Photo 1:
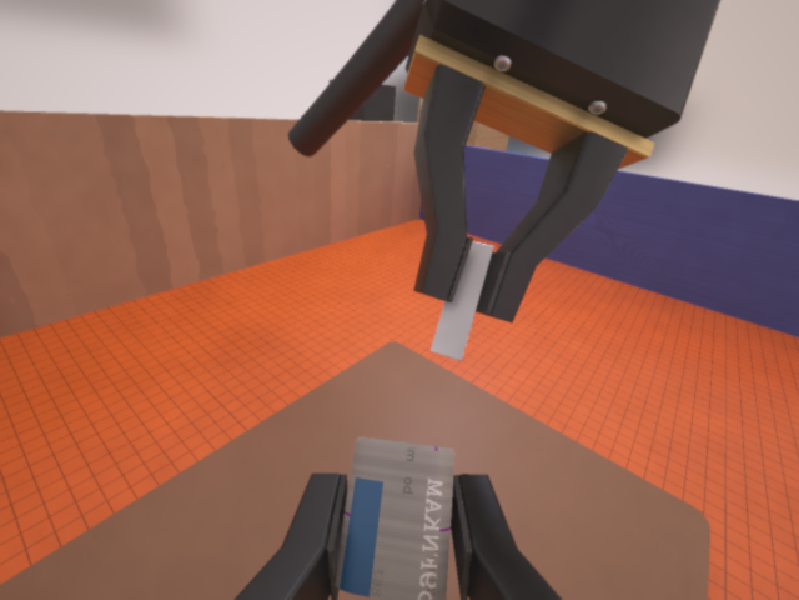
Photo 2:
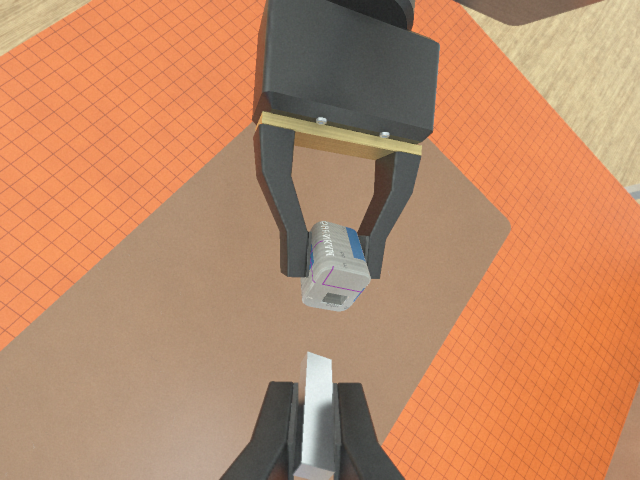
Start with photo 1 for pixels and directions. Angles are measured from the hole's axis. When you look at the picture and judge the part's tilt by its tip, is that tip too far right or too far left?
The tip is too far left.
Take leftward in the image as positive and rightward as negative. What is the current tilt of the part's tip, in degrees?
11°
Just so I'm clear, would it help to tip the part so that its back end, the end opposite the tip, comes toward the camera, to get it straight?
No
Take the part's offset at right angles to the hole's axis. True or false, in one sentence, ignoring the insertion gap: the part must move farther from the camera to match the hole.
False, it must not move farther from the camera.
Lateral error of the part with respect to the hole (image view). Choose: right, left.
Right
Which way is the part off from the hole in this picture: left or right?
right
